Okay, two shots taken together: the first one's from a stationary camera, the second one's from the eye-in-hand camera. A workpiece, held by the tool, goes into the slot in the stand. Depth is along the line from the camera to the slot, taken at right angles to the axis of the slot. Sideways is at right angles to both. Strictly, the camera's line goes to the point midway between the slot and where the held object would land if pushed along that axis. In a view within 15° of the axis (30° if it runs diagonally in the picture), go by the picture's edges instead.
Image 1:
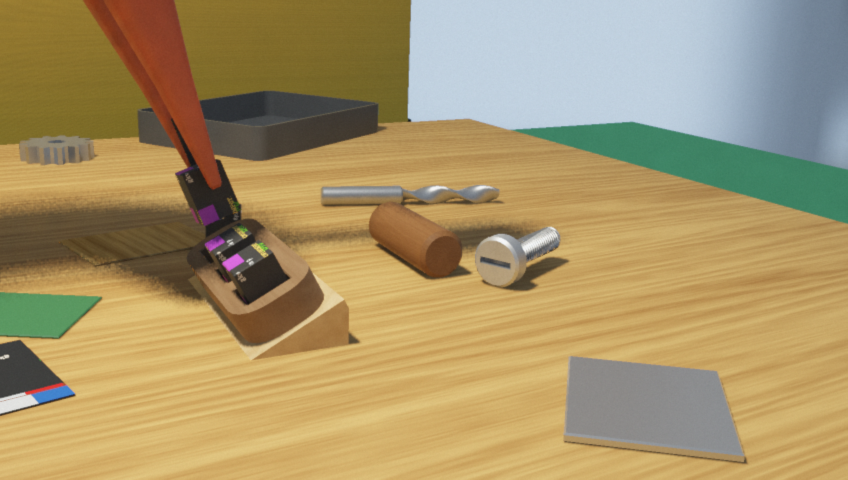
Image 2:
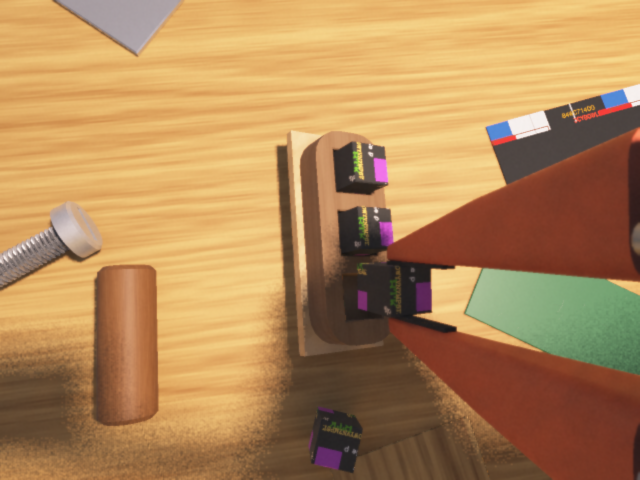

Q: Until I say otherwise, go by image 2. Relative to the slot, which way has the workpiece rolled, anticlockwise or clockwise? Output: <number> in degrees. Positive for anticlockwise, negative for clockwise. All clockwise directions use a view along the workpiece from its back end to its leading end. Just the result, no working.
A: 2
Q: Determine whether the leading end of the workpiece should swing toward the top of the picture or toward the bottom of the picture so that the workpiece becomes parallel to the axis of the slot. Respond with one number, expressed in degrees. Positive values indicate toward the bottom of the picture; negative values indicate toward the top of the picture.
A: 9
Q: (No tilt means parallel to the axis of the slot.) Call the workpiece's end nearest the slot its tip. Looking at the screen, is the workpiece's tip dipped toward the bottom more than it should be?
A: No
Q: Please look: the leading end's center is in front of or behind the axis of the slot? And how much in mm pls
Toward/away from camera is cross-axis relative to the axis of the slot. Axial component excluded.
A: in front, 3.5 mm
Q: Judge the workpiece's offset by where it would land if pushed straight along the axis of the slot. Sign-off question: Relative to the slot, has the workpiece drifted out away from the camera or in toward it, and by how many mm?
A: In toward the camera, 3.5 mm
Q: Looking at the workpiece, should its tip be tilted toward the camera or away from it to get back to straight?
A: toward
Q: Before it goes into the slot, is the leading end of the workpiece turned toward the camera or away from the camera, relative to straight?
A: away
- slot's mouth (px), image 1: (224, 245)
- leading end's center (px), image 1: (218, 216)
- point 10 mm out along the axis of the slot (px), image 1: (212, 225)
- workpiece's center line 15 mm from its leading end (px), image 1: (204, 182)
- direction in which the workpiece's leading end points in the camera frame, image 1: [0.33, 0.90, 0.28]
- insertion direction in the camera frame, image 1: [0.37, 0.81, 0.46]
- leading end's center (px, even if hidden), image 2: (376, 284)
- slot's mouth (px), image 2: (363, 296)
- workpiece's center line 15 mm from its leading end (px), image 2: (399, 288)
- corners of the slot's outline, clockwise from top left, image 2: (342, 274), (379, 273), (383, 317), (346, 321)
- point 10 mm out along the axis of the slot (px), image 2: (379, 295)
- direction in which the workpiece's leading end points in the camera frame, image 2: [-0.41, 0.00, 0.91]
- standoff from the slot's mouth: 13.5 mm
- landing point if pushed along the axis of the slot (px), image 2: (355, 286)
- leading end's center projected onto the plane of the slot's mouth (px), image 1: (234, 243)
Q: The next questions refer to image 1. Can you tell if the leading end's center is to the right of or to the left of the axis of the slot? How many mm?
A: right, 4.1 mm
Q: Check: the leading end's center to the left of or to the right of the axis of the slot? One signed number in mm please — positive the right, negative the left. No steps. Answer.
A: 4.1
